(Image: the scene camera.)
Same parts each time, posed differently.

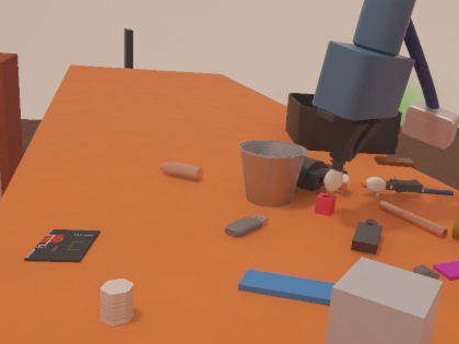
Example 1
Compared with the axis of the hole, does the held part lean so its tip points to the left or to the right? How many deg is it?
9 degrees left
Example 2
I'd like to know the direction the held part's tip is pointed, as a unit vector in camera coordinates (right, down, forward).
[-0.25, 0.92, 0.31]

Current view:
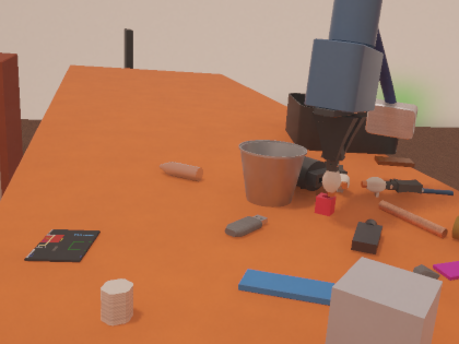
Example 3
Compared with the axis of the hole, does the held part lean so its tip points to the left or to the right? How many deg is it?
3 degrees right
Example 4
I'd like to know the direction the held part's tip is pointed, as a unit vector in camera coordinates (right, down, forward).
[-0.03, 0.93, 0.36]

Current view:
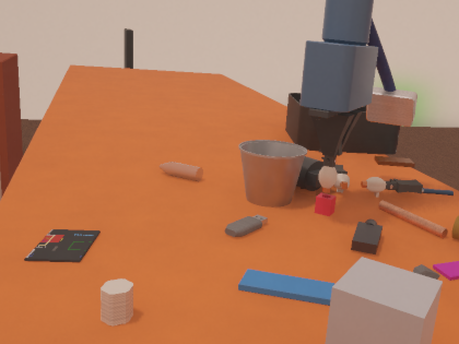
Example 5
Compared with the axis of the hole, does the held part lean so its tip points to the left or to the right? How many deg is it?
0 degrees
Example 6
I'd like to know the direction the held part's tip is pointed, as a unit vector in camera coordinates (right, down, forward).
[-0.10, 0.96, 0.25]

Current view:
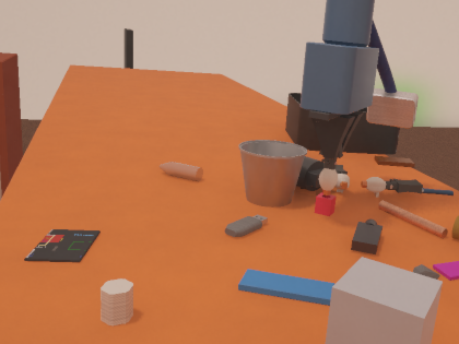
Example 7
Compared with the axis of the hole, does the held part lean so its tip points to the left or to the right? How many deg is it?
0 degrees
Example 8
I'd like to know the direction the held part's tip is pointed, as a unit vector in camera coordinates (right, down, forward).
[-0.10, 0.96, 0.25]
